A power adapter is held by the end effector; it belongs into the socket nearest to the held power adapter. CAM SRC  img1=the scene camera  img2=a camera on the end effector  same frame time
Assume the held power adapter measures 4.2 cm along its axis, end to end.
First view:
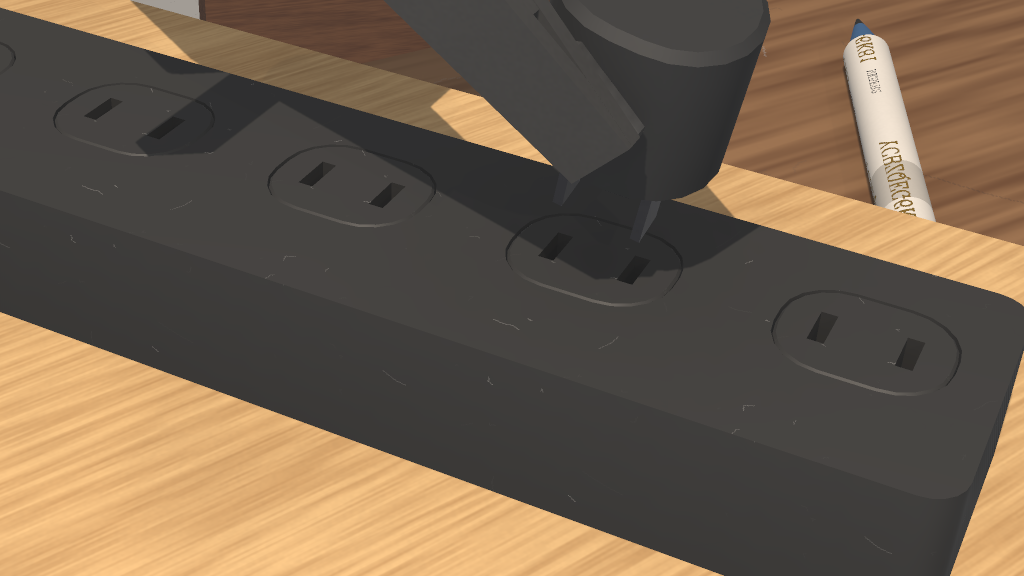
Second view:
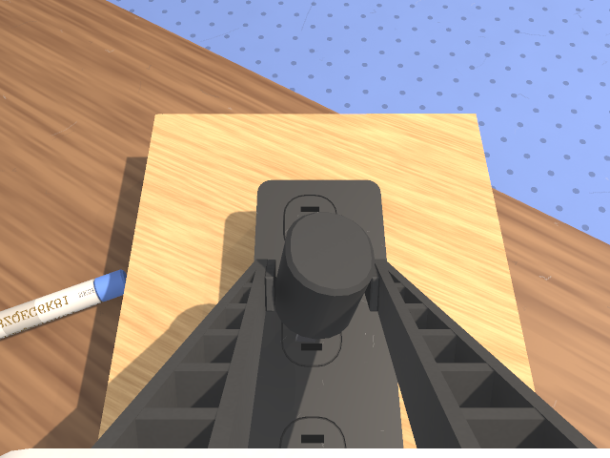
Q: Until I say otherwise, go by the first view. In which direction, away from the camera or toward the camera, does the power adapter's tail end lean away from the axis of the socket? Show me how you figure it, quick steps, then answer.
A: If it were straight, the power adapter would be seen about 58° from end-on
It's seen about 45° from end-on
Its tail end leans 58 - 45 = 13° toward the camera, so its tip points away from the camera
Answer: toward
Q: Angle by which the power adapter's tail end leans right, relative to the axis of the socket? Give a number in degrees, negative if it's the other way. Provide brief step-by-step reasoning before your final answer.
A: Tip at (603, 211)
30 mm back along its center line: (646, 58)
If it were straight, that would be at (620, 26)
The difference has a component of 27.6 px right
At about 7.38 px/mm, that's 27.6 / 7.38 = 3.7 mm
Its tail end leans asin(3.7 / 30) = 7° that way, so its tip points left
Answer: +7
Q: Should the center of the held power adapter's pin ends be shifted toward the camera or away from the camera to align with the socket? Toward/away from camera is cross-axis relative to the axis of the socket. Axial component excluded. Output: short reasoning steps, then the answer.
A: The first view: tip at (603, 211), socket at (594, 258)
The second view: tip at (304, 322), socket at (311, 328)
Let g be the gap along the axis, d the offset away from the first view's camera, and s the offset to the right in the first view
s ≈ 0.8 mm
In the first view it looks 7.0 mm out along the axis: 0.83 g + 0.56 d = 7.0
In the second view it looks -2.3 mm across the axis (right is positive): -0.91 d - 0.41 s = -2.3
Solving: g = 7.0 mm, d = 2.2 mm
Answer: toward
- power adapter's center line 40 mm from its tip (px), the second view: (329, 253)
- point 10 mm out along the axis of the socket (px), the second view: (311, 320)
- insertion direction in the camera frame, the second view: [0.00, 0.48, 0.88]
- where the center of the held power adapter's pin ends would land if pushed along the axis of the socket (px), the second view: (304, 329)
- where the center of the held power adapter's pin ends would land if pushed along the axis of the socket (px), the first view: (600, 250)
